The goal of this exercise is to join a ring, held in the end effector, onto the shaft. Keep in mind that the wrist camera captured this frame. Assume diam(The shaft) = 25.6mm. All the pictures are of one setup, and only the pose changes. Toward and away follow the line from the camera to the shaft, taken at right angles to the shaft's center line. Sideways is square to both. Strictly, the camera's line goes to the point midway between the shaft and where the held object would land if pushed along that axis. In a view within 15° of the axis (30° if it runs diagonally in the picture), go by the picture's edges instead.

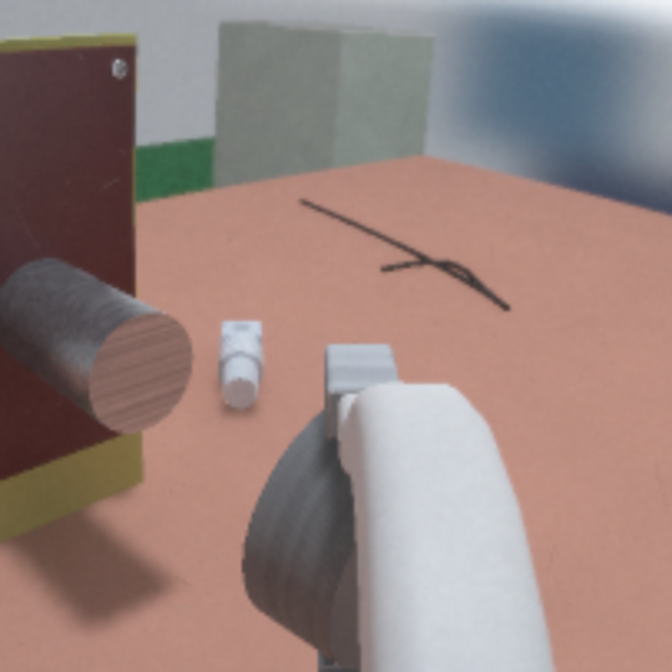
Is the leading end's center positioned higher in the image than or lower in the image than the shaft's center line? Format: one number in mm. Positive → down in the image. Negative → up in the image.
2.9

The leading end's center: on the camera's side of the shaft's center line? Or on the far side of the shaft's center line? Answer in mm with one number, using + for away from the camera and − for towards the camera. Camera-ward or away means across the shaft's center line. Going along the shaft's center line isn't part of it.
2.5

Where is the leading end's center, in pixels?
(332, 505)

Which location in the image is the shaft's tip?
(143, 374)

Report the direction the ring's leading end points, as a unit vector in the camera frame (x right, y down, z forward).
[-0.78, -0.32, 0.54]

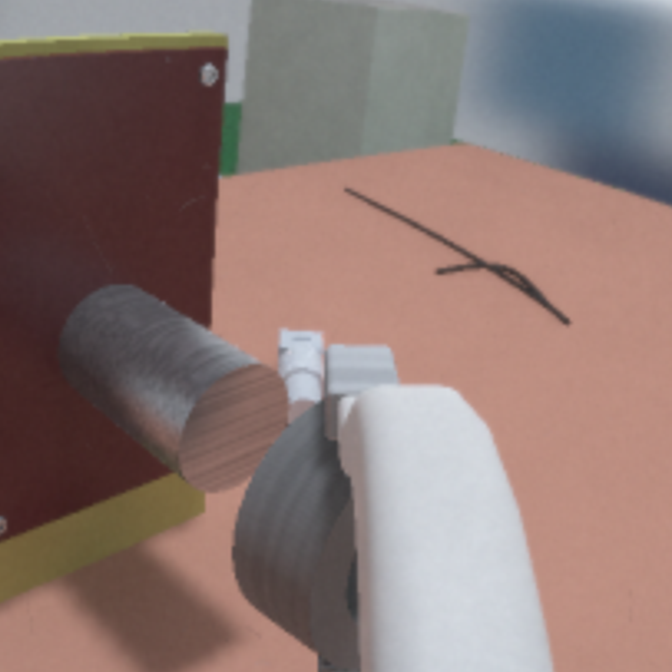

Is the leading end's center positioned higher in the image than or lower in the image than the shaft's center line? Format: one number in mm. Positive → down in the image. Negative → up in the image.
1.6

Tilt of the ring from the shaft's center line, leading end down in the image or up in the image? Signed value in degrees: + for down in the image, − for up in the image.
3

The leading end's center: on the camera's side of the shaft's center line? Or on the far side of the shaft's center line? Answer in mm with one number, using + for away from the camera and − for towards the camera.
1.1

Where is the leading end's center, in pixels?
(331, 506)

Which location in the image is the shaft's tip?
(236, 430)

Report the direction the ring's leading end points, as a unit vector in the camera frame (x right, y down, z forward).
[-0.71, -0.26, 0.65]

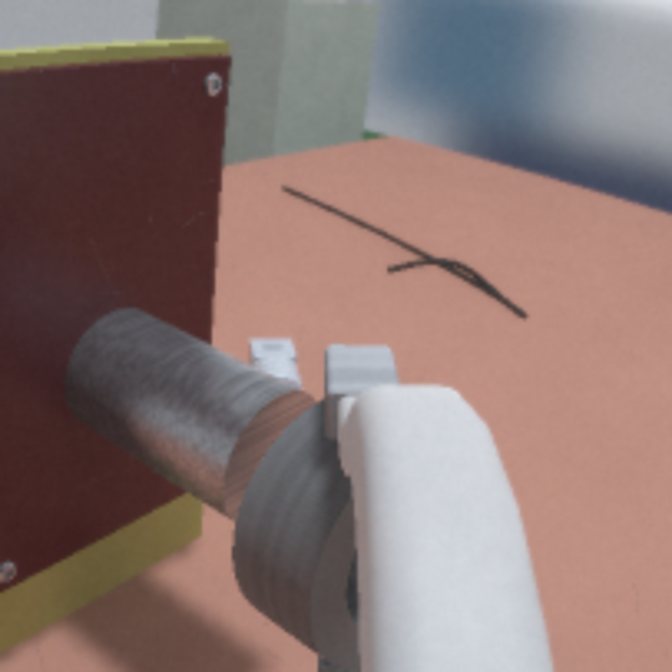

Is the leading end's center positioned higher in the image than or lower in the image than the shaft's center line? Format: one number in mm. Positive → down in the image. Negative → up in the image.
2.2

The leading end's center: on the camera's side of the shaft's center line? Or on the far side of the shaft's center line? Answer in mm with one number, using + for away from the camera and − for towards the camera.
-0.5

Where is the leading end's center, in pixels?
(331, 506)

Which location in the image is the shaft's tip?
(274, 459)

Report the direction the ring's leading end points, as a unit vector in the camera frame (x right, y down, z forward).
[-0.71, -0.26, 0.65]

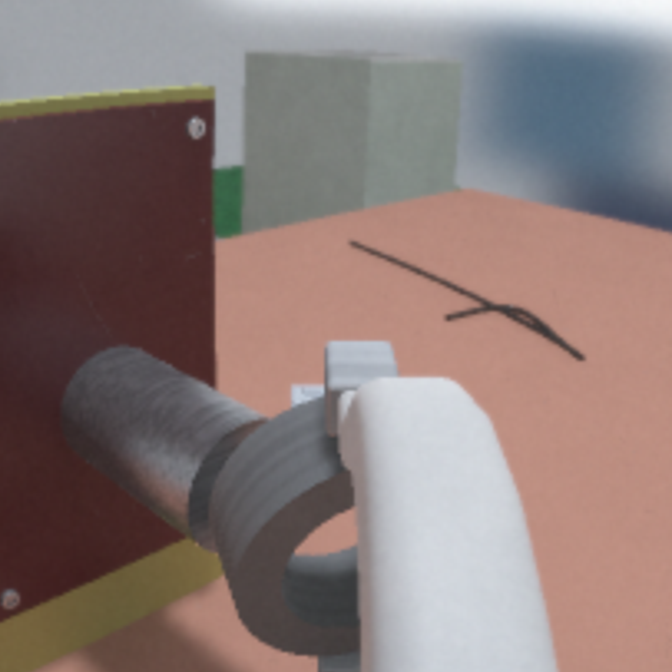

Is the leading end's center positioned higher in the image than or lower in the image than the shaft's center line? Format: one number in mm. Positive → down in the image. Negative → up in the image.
-6.3

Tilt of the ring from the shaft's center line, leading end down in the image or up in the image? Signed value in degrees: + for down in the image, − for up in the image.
-25

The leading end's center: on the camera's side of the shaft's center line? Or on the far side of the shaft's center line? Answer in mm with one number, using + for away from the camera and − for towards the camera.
1.3

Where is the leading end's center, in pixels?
(333, 495)

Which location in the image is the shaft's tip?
(246, 488)

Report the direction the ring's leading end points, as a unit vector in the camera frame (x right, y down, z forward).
[-0.34, -0.48, 0.81]

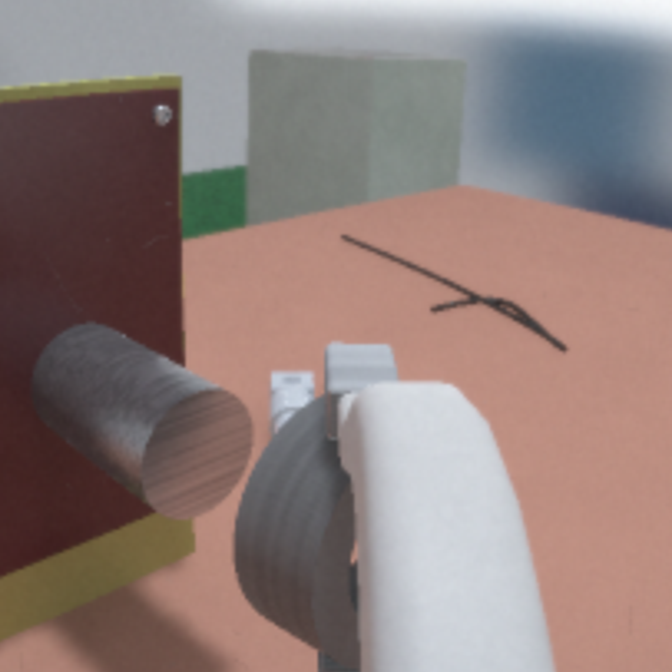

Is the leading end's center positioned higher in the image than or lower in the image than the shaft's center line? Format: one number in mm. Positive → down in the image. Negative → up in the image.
-3.7

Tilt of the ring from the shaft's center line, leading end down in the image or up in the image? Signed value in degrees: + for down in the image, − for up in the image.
4

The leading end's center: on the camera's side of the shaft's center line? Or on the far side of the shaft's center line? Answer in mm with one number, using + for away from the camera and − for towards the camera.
3.8

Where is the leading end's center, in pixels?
(331, 509)

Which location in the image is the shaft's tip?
(199, 455)

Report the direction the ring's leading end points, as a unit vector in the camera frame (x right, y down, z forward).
[-0.73, -0.18, 0.67]

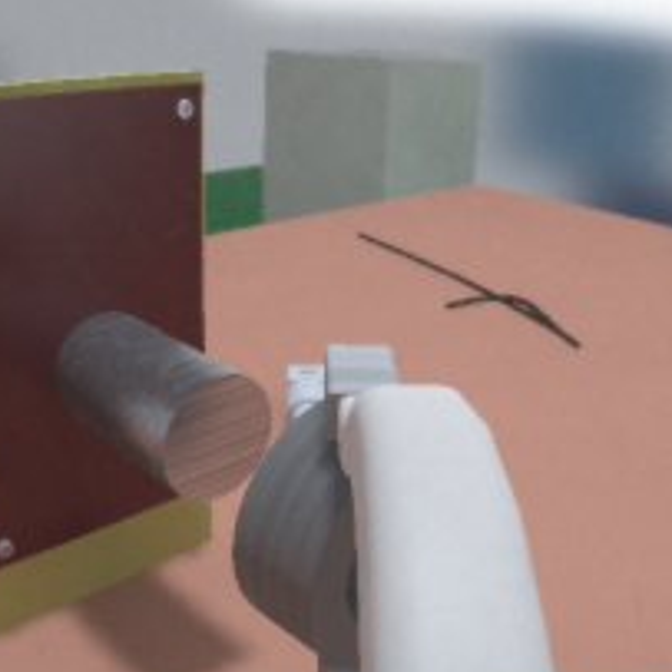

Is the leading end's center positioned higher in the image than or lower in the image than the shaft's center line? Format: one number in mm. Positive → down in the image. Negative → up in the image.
0.0

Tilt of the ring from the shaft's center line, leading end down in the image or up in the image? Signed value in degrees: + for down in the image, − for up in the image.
0

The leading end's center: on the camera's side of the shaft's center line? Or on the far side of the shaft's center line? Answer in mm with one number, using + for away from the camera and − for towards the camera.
0.0

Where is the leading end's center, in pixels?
(331, 506)

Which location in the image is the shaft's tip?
(219, 439)

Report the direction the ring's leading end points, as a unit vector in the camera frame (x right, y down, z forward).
[-0.71, -0.26, 0.65]

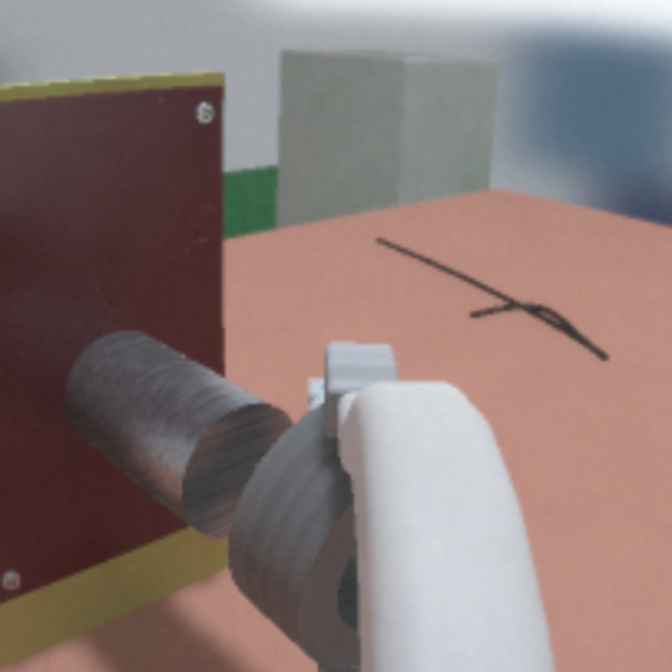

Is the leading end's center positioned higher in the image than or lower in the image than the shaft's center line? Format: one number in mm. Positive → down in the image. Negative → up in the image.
-3.6

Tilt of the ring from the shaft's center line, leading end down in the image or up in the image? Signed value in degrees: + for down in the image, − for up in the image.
-5

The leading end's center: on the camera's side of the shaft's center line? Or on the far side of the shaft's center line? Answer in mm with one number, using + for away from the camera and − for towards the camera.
3.6

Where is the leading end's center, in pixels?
(332, 502)

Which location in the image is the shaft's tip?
(243, 472)

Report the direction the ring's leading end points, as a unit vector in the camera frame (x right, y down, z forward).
[-0.67, -0.36, 0.65]

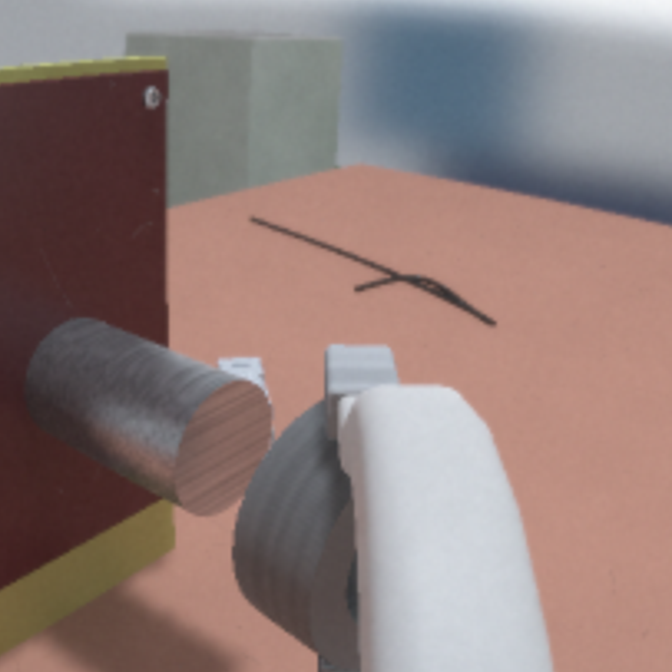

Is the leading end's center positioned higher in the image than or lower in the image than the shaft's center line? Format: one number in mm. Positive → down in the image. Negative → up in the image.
1.5

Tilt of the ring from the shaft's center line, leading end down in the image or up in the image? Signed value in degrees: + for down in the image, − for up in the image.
-5

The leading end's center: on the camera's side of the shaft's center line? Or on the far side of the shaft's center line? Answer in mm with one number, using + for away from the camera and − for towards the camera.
1.3

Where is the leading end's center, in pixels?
(331, 506)

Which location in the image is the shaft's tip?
(226, 449)

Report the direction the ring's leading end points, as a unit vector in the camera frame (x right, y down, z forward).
[-0.71, -0.26, 0.65]
